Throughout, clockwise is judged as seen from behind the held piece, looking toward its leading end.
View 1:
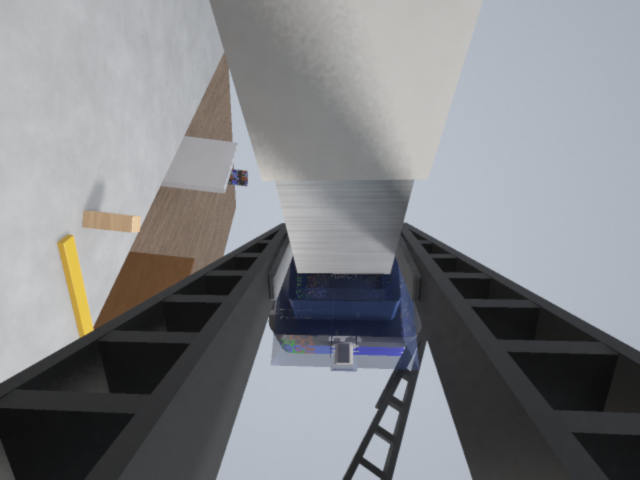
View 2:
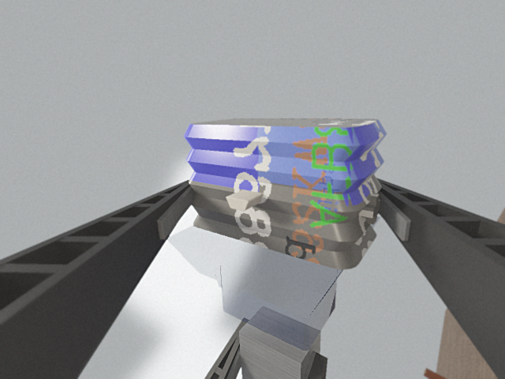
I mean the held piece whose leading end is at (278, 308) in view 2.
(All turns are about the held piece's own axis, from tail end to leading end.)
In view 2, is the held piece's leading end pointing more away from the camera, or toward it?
away
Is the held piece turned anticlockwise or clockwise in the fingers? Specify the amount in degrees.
clockwise, 30°
